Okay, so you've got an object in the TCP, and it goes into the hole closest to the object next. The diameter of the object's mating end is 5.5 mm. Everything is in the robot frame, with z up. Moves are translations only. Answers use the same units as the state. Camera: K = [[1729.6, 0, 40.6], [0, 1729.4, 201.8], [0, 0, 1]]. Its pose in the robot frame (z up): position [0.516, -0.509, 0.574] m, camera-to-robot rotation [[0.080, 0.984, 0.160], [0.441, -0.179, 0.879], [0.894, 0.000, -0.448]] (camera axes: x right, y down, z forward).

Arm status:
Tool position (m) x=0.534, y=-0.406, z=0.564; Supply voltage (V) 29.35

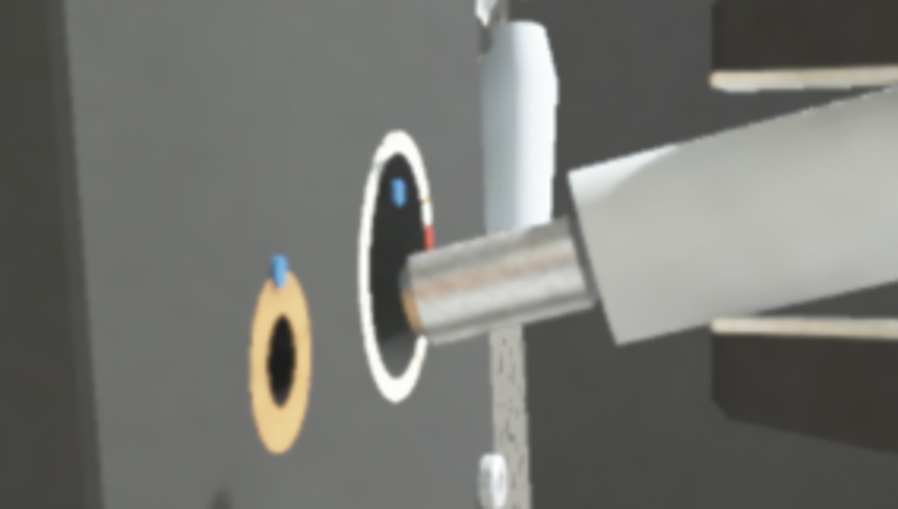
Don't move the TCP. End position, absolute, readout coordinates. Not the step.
x=0.534, y=-0.406, z=0.564
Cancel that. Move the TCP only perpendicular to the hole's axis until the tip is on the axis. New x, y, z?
x=0.538, y=-0.404, z=0.564
